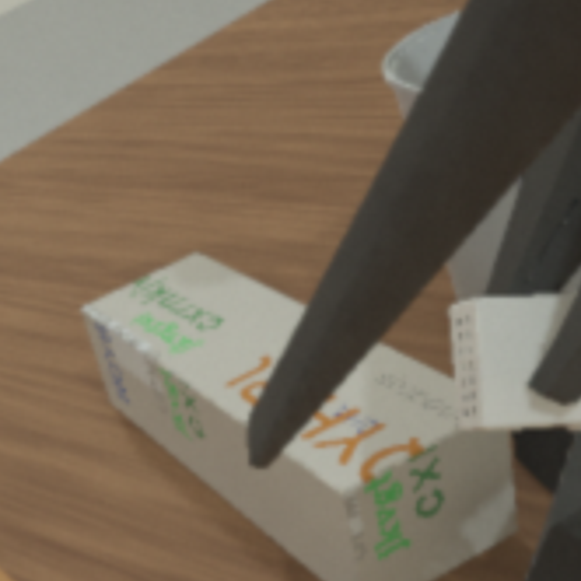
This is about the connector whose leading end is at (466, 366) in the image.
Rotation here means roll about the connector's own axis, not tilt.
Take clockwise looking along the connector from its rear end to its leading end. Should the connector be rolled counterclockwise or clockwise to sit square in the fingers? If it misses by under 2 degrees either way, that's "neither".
Counterclockwise
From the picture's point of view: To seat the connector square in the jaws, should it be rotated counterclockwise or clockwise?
Clockwise
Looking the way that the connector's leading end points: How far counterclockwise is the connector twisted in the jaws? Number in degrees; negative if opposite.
-28
